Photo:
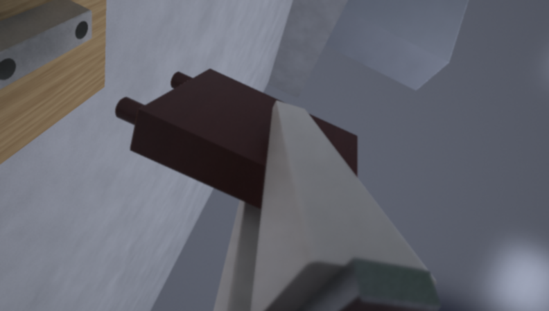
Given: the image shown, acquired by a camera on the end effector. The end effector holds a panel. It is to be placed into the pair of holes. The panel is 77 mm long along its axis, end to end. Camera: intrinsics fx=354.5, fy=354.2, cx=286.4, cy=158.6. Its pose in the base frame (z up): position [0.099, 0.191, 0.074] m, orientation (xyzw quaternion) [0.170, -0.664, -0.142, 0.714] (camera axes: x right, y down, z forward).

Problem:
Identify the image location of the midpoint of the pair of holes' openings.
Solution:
(47, 47)
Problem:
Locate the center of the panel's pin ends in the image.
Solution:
(150, 91)
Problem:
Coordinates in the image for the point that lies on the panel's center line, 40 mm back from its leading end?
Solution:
(254, 138)
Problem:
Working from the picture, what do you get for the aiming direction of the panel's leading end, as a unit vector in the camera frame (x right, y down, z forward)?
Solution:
[-0.91, -0.41, -0.02]
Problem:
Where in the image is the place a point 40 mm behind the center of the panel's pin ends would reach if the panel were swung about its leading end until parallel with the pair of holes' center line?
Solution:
(254, 140)
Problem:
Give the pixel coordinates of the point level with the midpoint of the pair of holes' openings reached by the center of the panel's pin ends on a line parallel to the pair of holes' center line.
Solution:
(41, 38)
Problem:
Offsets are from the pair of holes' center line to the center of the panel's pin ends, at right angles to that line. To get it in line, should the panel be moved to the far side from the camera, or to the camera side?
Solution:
To the far side from the camera, 4.8 mm.
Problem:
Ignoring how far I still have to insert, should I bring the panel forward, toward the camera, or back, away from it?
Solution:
I should bring it back.
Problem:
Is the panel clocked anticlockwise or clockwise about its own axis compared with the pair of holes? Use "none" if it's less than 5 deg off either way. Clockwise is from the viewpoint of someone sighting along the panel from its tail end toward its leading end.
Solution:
clockwise
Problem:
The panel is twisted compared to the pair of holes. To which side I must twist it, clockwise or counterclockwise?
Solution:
Counterclockwise
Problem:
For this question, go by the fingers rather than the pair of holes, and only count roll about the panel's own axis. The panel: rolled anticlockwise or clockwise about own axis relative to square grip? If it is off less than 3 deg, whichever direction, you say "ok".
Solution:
clockwise
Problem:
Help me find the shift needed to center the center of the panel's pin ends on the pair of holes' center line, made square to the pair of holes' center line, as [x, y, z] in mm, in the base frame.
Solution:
[-4.9, 1.6, 0.0]
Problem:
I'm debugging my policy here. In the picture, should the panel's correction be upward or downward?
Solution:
Downward
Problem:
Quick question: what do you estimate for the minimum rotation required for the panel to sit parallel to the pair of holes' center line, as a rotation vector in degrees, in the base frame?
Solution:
[-1, -2, 0]
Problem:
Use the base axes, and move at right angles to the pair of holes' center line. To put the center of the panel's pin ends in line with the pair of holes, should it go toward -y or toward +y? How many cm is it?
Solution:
+y, 0.16 cm
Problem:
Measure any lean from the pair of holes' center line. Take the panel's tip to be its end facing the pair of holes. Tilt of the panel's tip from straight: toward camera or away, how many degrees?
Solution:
Away, 2.3°
